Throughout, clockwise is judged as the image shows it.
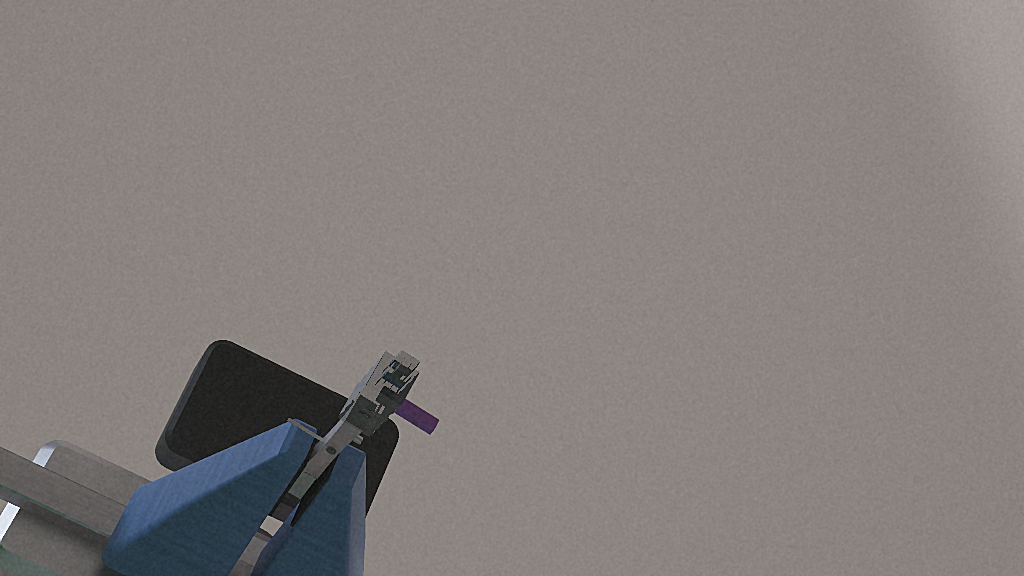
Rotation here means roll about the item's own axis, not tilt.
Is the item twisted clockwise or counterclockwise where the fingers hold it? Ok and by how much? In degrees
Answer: 5° clockwise
